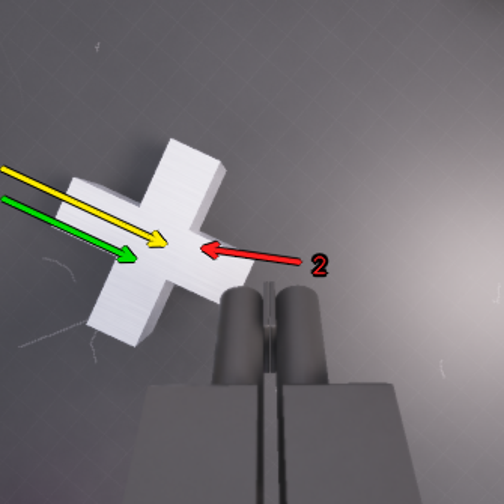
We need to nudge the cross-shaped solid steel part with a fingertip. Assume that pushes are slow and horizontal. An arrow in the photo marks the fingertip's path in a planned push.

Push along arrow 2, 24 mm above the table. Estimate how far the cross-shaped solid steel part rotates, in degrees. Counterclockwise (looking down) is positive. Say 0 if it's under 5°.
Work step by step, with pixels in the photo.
The push goes from (298, 262) to (204, 248).
In the photo, it goes mostly left.
The center of mass is at (160, 242). Projected to the push's height, it's at (156, 243).
The push's line passes through the center of mass.
Pushing left, through the center of mass, slides it with almost no turn.
Answer: 0
